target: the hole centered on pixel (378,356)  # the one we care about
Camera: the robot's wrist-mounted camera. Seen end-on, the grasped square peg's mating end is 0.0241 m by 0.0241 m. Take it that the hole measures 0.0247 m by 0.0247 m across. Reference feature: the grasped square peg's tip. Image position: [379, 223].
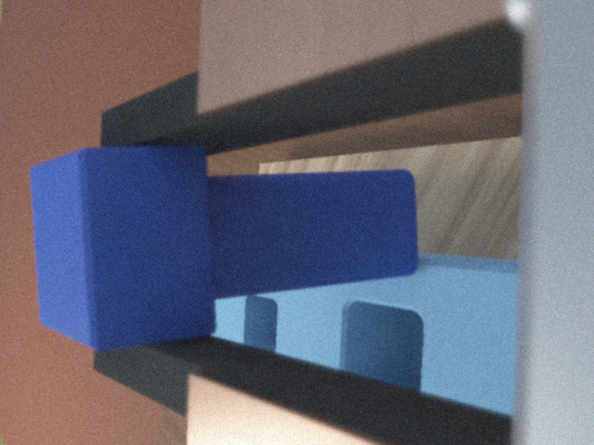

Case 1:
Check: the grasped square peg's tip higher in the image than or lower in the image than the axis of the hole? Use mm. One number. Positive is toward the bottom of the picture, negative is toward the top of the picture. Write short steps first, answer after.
Tip at [379, 223], hole at [378, 356]
Gap along the axis ≈ 1.5 mm
Pushed straight in, it lands at [384, 223]
Its miss has a component of 133.4 px toward the top of the picture
Scale that way ≈ 4.21 px/mm
Offset = 133.4 / 4.21 = 31.7 mm
=> -31.7
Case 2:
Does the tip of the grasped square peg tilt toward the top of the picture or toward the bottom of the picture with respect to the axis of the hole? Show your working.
Tip at [379, 223]
50 mm back along its center line: [192, 237]
If it were straight, that would be at [194, 213]
The difference has a component of 24.0 px toward the bottom of the picture
At about 4.86 px/mm, that's 24.0 / 4.86 = 4.9 mm
Its rear end leans asin(4.9 / 50) = 6° that way, so its tip points toward the top of the picture
=> up
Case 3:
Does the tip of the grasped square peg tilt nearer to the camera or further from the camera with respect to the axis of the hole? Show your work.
Tip at [379, 223]
50 mm back along its center line: [192, 237]
If it were straight, that would be at [194, 213]
The difference has a component of 3.4 px further from the camera
At about 2.42 px/mm, that's 3.4 / 2.42 = 1.4 mm
Its rear end leans asin(1.4 / 50) = 2° that way, so its tip points nearer to the camera
=> nearer
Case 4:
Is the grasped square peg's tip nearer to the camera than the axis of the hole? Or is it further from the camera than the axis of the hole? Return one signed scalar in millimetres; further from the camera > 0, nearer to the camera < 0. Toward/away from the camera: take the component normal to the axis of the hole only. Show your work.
Tip at [379, 223], hole at [378, 356]
Gap along the axis ≈ 1.5 mm
Pushed straight in, it lands at [384, 223]
Its miss has a component of 9.7 px nearer to the camera
Scale that way ≈ 3.09 px/mm
Offset = 9.7 / 3.09 = 3.1 mm
=> -3.1
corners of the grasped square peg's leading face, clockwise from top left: [344, 177], [414, 170], [419, 274], [348, 269]
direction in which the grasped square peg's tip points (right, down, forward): [0.90, -0.07, 0.42]
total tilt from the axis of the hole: 6°
